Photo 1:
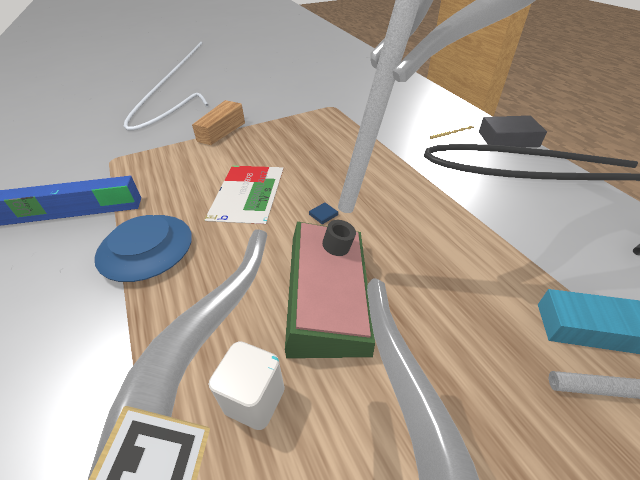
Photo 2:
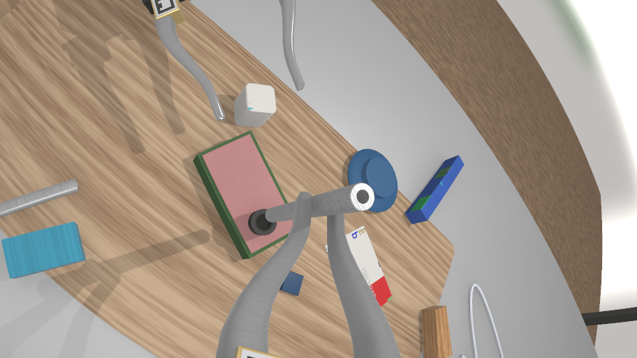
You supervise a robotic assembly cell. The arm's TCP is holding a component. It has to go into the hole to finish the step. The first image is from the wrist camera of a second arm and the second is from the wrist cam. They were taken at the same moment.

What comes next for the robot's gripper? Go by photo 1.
Swing the component's back end 3° to the right, pivoting on its tip. Move the component 2.6 mm to the right and 3.7 mm further from the camera. Then push it straight in.

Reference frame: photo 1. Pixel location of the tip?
[345, 208]

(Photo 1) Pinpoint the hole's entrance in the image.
[341, 229]

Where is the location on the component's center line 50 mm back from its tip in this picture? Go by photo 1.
[367, 133]

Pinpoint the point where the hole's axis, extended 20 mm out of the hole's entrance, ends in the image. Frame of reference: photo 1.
[350, 206]

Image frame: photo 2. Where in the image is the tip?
[272, 215]

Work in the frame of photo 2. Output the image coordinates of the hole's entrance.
[264, 222]

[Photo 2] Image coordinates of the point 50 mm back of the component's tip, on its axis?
[295, 210]

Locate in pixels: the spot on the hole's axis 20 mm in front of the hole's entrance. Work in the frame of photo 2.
[269, 221]

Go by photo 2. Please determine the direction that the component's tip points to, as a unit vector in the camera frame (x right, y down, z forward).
[-0.38, 0.15, 0.91]

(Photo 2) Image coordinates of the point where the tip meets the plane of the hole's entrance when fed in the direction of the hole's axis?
[266, 216]

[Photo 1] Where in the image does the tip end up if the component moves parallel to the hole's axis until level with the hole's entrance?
[336, 231]
